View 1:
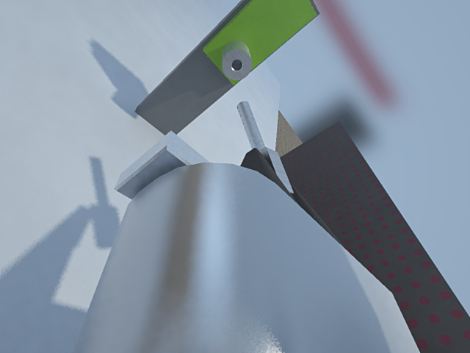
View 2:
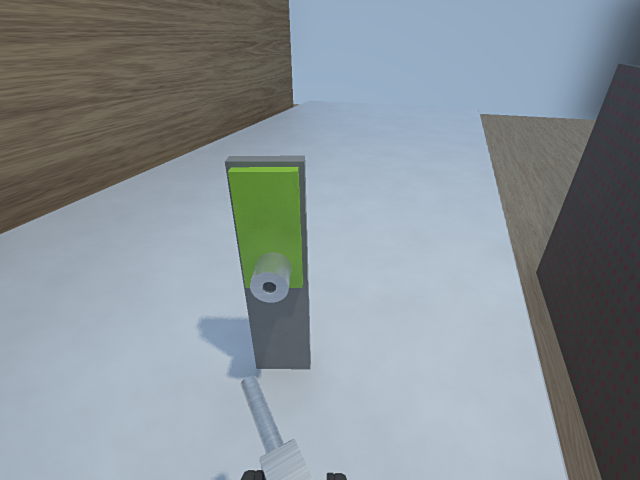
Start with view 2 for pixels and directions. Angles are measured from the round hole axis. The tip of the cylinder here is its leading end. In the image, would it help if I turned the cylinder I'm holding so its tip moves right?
Yes

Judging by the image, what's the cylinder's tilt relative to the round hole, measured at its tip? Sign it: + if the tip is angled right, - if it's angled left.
-30°
